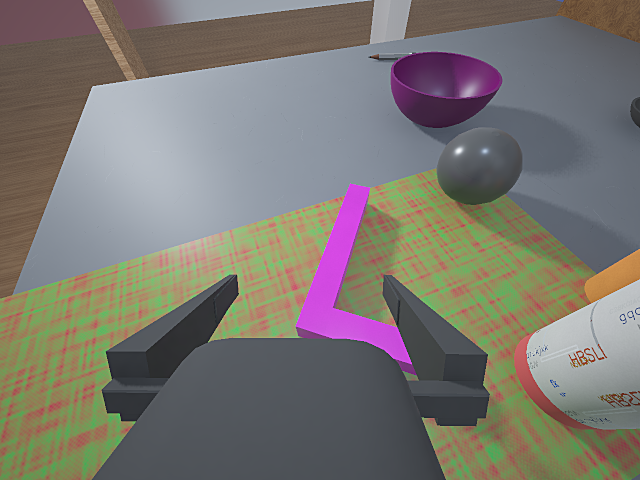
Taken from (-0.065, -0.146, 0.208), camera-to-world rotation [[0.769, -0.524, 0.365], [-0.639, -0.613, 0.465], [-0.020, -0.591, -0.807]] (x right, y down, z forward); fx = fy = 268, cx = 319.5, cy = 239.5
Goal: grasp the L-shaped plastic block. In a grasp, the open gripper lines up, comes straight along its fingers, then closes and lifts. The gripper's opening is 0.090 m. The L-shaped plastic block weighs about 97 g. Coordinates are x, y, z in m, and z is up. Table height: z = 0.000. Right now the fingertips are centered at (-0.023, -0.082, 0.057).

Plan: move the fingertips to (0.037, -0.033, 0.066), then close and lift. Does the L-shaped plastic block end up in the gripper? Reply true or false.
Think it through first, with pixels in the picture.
Open fingertips: (273, 188) and (391, 187)
Their height above the table: 0.066 m
Way in: clear.
Between the pads: nothing. They close 0.050 m to the side of it.
Answer: false
